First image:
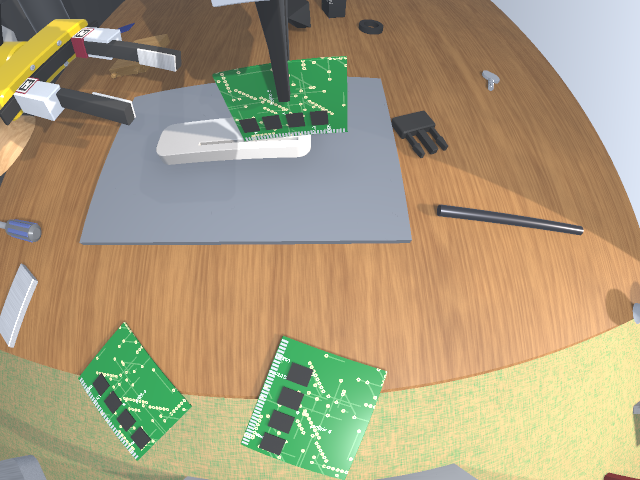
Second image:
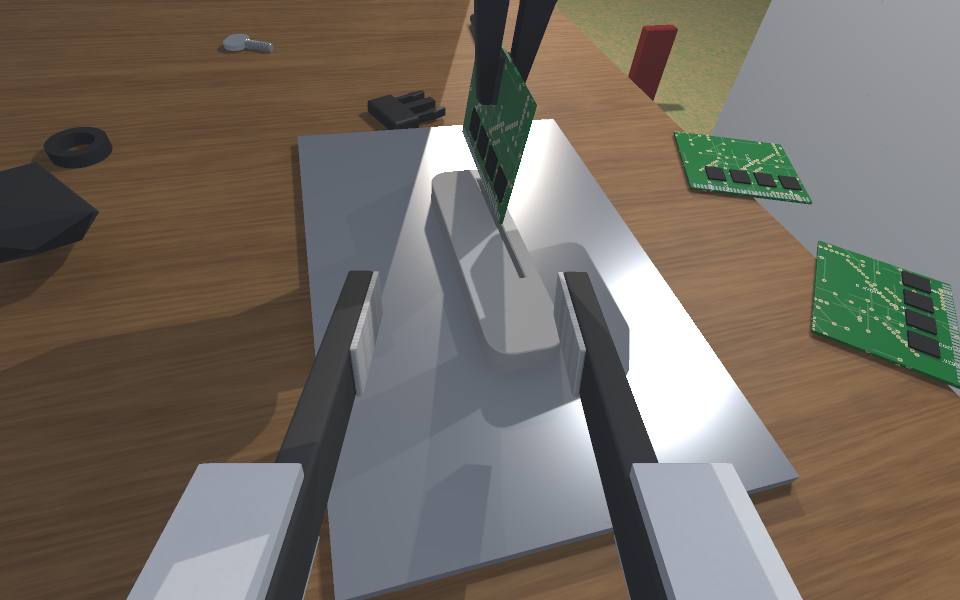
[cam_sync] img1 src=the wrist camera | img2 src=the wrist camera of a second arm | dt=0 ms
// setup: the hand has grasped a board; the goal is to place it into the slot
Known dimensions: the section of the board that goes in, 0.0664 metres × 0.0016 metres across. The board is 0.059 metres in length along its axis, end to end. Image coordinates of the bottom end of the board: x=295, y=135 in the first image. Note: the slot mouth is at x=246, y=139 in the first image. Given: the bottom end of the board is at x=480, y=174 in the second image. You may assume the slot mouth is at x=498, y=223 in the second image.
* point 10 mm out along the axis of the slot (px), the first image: x=243, y=129
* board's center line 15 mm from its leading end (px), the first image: x=291, y=119
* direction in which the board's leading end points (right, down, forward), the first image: [0.08, 0.30, 0.95]
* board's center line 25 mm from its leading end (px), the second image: x=490, y=129
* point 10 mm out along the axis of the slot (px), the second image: x=501, y=205
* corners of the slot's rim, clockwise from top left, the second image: x=476, y=179, x=481, y=179, x=524, y=275, x=519, y=276
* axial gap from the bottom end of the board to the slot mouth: 3.3 mm
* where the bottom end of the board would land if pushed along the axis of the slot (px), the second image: x=480, y=180
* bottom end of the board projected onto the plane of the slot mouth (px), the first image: x=295, y=138
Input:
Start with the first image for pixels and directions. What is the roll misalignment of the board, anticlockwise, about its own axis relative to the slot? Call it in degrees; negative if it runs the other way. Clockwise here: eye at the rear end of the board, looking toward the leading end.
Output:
1
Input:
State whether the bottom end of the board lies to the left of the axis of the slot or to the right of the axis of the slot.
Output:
right
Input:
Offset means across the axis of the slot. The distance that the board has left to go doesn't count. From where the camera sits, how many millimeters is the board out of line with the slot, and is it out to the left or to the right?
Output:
31.1 mm, to the right
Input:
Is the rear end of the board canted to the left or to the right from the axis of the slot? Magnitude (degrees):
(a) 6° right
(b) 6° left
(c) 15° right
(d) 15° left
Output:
b
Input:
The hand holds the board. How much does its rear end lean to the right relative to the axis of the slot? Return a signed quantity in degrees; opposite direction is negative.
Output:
-6
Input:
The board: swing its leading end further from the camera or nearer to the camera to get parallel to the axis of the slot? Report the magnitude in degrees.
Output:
3° nearer
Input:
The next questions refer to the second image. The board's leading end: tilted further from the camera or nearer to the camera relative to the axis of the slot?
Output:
further
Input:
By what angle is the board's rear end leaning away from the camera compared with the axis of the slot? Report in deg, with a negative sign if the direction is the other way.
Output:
-4
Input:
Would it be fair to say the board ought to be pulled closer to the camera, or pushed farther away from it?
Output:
pulled
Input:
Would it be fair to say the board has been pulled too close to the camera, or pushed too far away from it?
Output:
pushed
